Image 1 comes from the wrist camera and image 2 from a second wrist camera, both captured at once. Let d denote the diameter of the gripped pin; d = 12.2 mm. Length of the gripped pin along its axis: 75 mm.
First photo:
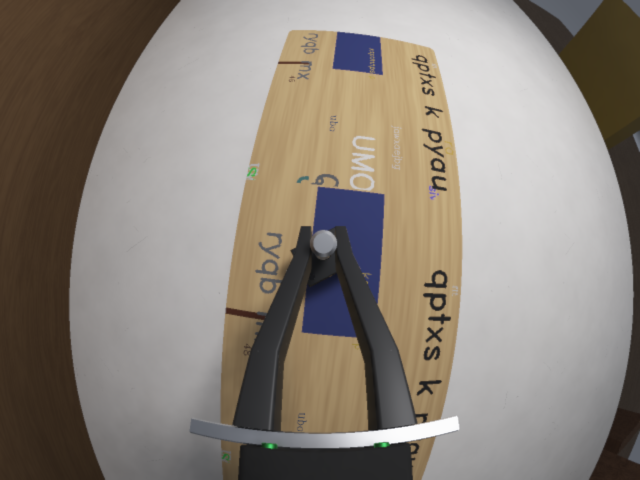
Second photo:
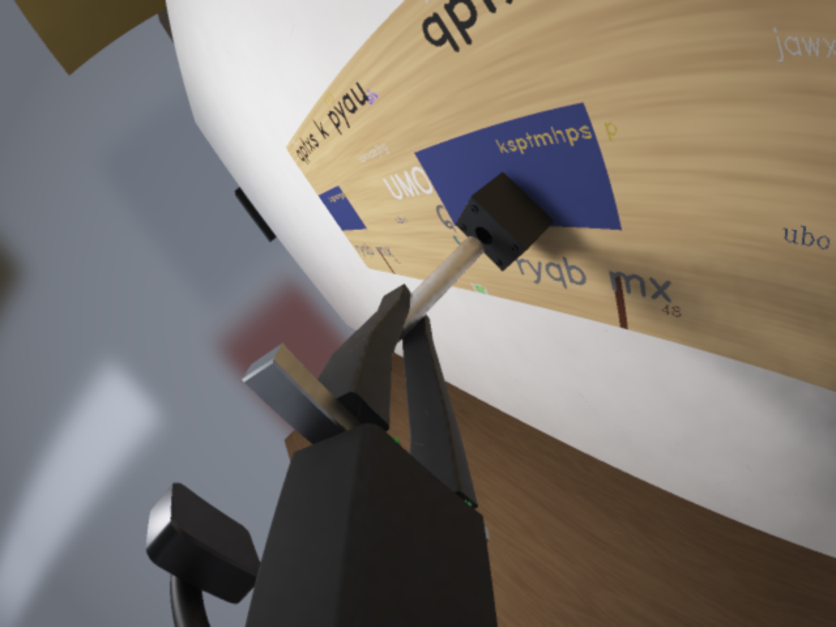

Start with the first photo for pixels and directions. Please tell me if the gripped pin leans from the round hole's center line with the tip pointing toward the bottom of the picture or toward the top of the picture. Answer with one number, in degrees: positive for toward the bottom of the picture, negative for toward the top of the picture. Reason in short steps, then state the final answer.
Tip at (323, 251)
50 mm back along its center line: (323, 247)
If it were straight, that would be at (324, 238)
The difference has a component of 8.1 px toward the bottom of the picture
At about 1.82 px/mm, that's 8.1 / 1.82 = 4.5 mm
Its back end leans asin(4.5 / 50) = 5° that way, so its tip points toward the top of the picture
Answer: -5

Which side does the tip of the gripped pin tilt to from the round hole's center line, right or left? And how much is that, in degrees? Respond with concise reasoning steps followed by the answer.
Tip at (323, 251)
50 mm back along its center line: (323, 247)
If it were straight, that would be at (324, 238)
The difference has a component of 1.0 px left
At about 1.85 px/mm, that's 1.0 / 1.85 = 0.5 mm
Its back end leans asin(0.5 / 50) = 1° that way, so its tip points right
Answer: Right, 1°
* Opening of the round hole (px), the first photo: (323, 252)
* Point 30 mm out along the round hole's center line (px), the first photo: (324, 246)
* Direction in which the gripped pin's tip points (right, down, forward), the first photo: [0.01, 0.10, 1.00]
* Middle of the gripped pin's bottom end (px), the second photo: (476, 244)
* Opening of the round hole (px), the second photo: (483, 236)
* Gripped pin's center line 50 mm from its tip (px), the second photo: (417, 304)
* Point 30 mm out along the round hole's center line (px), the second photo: (448, 268)
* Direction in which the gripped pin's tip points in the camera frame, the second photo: [0.65, -0.68, 0.36]
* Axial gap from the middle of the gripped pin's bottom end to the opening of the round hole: 7.7 mm
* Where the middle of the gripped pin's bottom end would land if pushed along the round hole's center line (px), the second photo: (484, 236)
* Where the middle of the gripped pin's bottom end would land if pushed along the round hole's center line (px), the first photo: (323, 253)
